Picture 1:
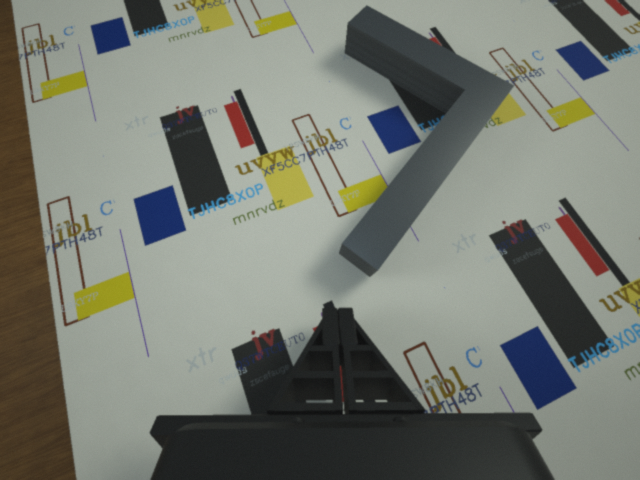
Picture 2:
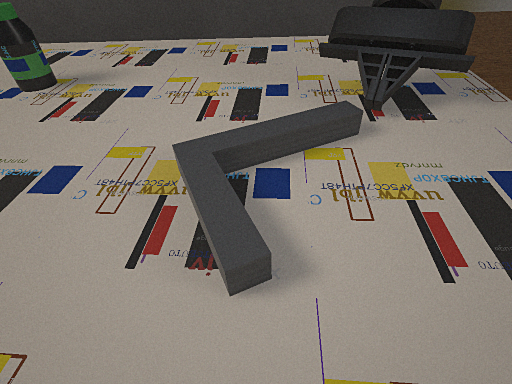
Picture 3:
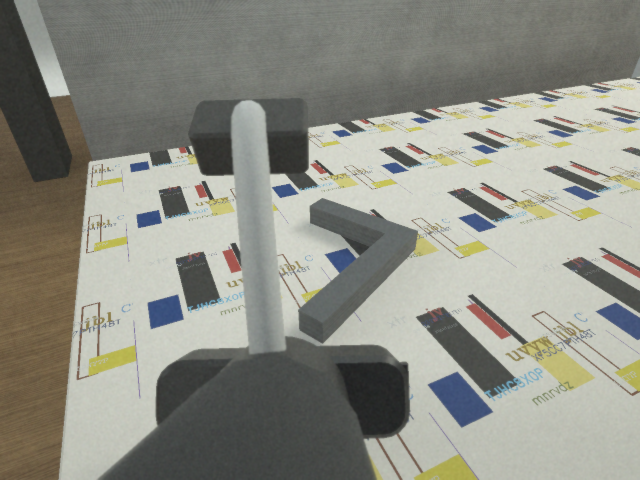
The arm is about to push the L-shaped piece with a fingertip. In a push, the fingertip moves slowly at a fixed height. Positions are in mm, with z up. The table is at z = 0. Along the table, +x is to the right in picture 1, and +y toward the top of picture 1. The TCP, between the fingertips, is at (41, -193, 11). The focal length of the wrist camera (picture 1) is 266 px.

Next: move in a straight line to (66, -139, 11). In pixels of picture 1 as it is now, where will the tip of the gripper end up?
(378, 221)

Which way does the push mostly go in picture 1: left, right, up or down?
up

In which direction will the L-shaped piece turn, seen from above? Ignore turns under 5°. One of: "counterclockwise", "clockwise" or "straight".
straight

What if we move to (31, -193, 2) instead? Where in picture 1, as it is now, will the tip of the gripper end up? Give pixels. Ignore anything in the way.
(317, 318)
